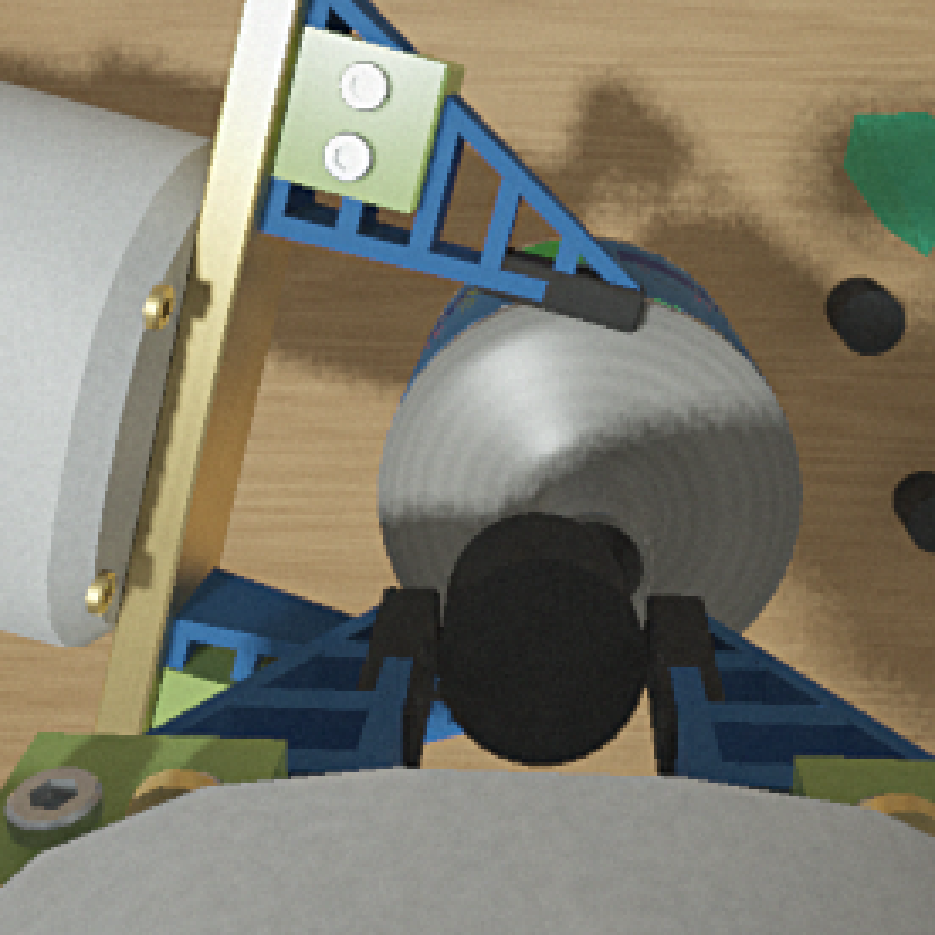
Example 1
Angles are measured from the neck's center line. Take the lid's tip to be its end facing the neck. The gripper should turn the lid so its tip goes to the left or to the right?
So the tip goes to the right.

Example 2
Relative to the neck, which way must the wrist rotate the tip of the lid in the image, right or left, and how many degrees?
Right, 3 degrees

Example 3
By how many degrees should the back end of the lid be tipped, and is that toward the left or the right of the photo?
3°, toward the left.

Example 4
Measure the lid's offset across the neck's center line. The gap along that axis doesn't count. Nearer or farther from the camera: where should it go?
farther

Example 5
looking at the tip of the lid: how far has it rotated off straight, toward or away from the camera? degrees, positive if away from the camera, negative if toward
+9°

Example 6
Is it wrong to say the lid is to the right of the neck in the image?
Yes
